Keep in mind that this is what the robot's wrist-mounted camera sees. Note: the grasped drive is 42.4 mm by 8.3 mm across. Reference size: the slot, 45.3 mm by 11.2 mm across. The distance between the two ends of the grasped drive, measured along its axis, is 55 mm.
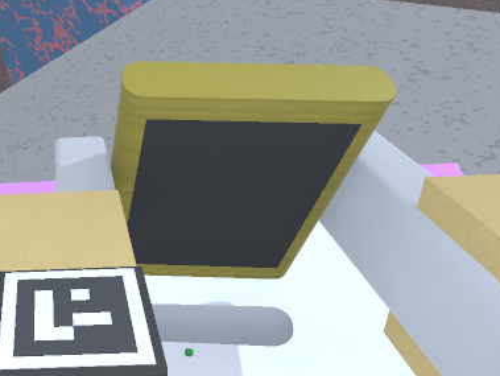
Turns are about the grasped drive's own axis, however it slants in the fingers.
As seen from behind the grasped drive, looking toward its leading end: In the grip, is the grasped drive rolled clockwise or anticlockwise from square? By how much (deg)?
clockwise, 3 degrees
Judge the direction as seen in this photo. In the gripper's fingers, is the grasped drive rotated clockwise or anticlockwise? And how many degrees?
clockwise, 3 degrees
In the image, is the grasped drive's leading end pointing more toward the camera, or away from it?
away
